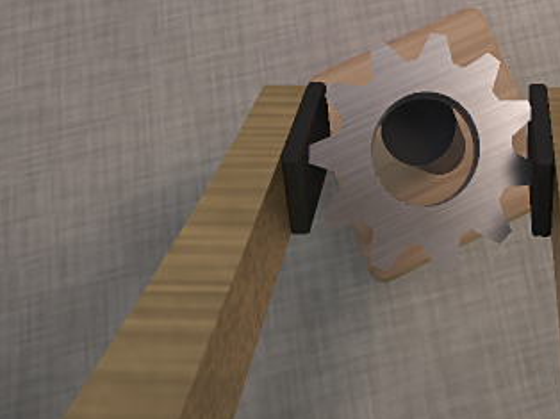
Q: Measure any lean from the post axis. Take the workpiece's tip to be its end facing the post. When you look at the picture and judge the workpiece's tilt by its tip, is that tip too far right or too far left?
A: The tip is too far left.
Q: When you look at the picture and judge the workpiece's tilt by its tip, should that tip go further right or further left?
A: The tip should go further right.
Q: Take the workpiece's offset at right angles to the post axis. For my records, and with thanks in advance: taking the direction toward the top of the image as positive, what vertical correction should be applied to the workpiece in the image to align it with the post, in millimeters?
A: +4 mm
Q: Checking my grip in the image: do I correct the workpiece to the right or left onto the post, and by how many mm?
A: Left, 1 mm
